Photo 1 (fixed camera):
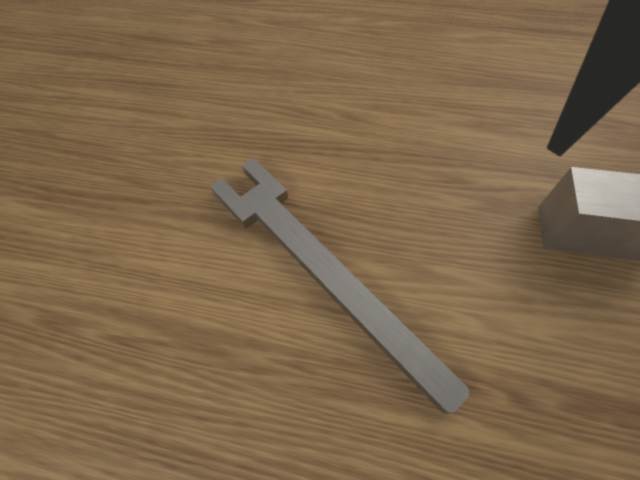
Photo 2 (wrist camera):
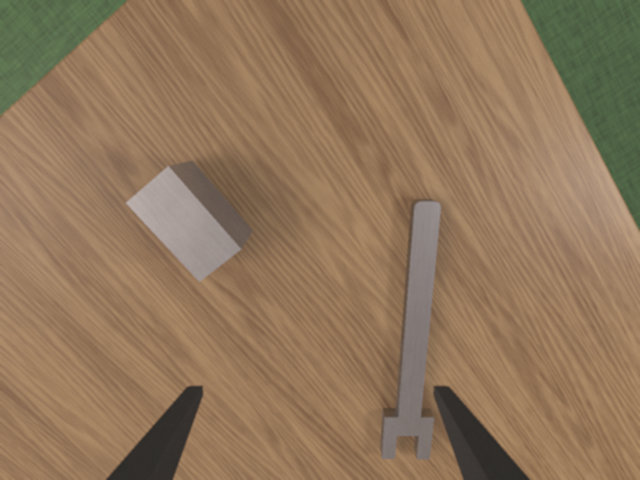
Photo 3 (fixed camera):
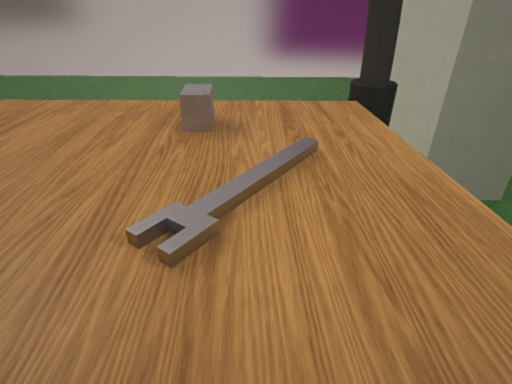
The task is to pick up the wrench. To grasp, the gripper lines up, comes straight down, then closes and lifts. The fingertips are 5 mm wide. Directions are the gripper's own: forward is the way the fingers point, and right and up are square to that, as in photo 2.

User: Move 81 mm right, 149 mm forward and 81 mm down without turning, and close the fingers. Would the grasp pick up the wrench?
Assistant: No

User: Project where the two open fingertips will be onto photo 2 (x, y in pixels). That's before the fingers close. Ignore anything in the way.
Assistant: (363, 356) and (472, 356)

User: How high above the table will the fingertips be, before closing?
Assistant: 16 mm

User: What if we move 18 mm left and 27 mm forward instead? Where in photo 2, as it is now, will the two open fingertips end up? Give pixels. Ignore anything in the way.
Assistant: (180, 351) and (376, 351)

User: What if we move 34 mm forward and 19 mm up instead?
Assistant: (221, 305) and (415, 306)
